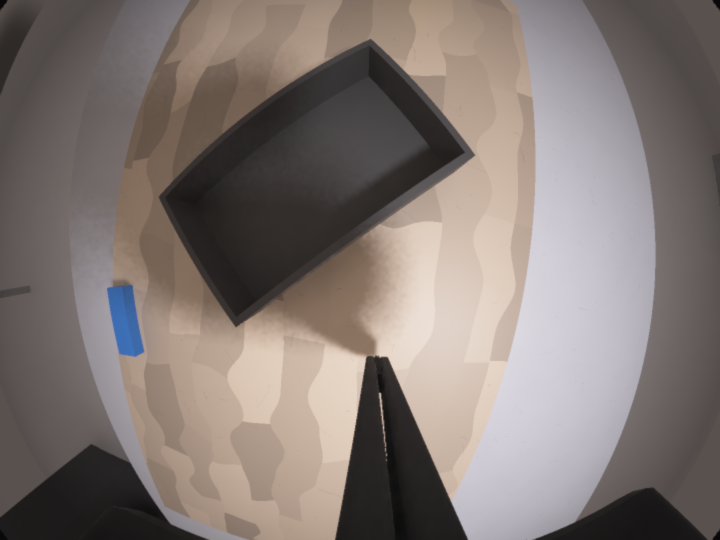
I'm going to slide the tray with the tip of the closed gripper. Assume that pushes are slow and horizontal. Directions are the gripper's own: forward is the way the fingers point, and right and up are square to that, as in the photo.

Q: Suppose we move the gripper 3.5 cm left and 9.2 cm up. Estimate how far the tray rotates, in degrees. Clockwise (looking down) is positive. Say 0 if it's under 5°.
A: 0
